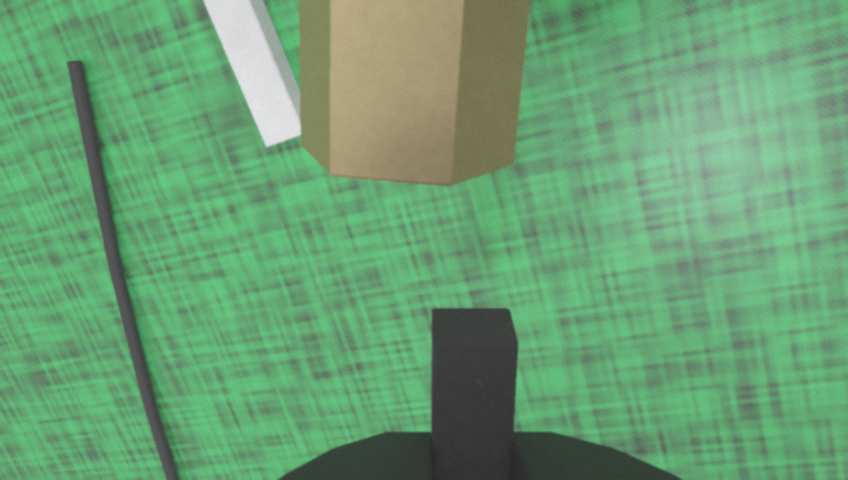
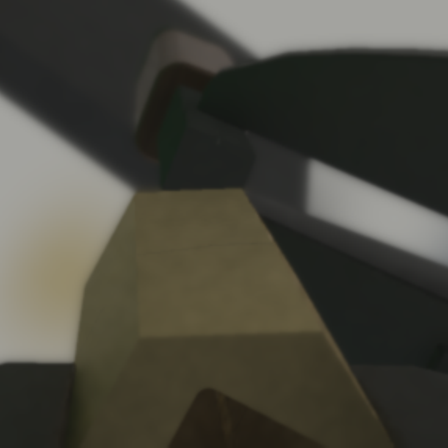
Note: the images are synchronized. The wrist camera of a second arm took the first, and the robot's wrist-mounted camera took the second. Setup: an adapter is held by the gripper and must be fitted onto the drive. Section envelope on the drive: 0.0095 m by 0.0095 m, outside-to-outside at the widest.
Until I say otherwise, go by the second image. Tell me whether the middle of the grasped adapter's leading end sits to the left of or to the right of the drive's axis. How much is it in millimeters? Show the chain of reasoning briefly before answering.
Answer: Leading end at (190, 281), drive at (208, 174)
Gap along the axis ≈ 19.9 mm
Pushed straight on, it lands at (183, 229)
Its miss has a component of 24.6 px left
Scale that way ≈ 8.1 px/mm
Offset = 24.6 / 8.1 = 3.0 mm
Answer: 3.0 mm left

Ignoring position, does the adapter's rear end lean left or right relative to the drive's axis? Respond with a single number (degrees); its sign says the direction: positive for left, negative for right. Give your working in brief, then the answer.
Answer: Leading end at (190, 281)
30 mm back along its center line: (212, 383)
If it were straight, that would be at (206, 401)
The difference has a component of 6.3 px right
At about 12.64 px/mm, that's 6.3 / 12.64 = 0.5 mm
Its rear end leans asin(0.5 / 30) = 1° that way, so its leading end points left
Answer: -1

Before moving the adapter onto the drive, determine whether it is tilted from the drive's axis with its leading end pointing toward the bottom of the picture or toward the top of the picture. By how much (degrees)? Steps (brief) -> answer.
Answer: Leading end at (190, 281)
30 mm back along its center line: (212, 383)
If it were straight, that would be at (206, 401)
The difference has a component of 18.3 px toward the top of the picture
At about 12.0 px/mm, that's 18.3 / 12.0 = 1.5 mm
Its rear end leans asin(1.5 / 30) = 3° that way, so its leading end points toward the bottom of the picture
Answer: 3° down

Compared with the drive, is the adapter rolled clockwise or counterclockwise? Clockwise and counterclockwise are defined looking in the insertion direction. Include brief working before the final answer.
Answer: Across its leading end, its midline runs from (108, 238) to (271, 323)
Matched to the drive, that would run from (104, 248) to (276, 313)
So it's rolled about 7° clockwise
Answer: Clockwise

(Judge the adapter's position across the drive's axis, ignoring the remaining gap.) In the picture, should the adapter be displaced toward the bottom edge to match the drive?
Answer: No

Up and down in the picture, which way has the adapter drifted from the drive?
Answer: Down
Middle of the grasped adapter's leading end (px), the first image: (405, 157)
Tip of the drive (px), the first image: (473, 326)
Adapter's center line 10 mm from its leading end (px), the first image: (409, 59)
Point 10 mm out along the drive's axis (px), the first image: (475, 245)
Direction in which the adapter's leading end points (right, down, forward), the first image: [-0.05, 0.93, 0.36]
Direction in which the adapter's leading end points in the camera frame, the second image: [-0.01, -0.09, 1.00]
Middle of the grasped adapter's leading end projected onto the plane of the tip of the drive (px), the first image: (407, 324)

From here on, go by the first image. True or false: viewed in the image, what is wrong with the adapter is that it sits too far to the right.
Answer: False

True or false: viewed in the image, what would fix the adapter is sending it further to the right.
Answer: True
